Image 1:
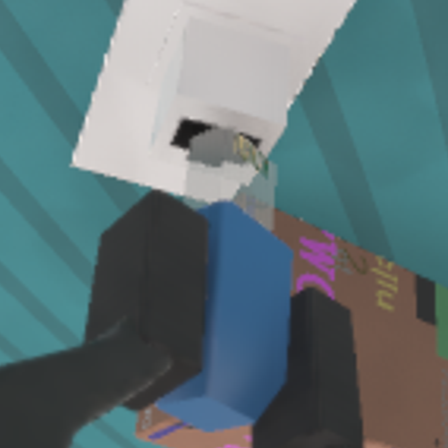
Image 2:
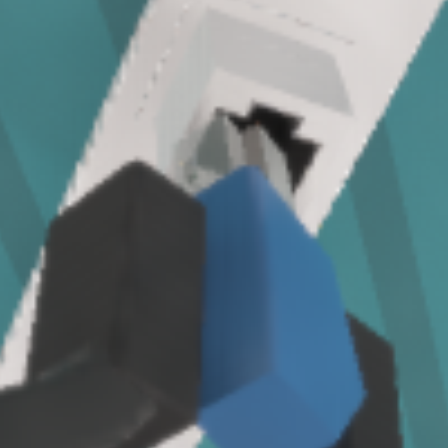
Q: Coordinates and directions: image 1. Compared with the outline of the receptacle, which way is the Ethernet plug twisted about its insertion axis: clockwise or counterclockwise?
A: It's twisted clockwise.
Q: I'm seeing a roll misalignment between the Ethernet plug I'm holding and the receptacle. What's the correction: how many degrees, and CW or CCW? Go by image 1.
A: 32° CCW
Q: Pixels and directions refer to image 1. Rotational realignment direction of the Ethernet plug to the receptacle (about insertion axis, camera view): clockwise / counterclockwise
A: counterclockwise
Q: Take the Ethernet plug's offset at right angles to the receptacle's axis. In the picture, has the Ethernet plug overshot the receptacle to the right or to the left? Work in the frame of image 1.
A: It has overshot to the right.
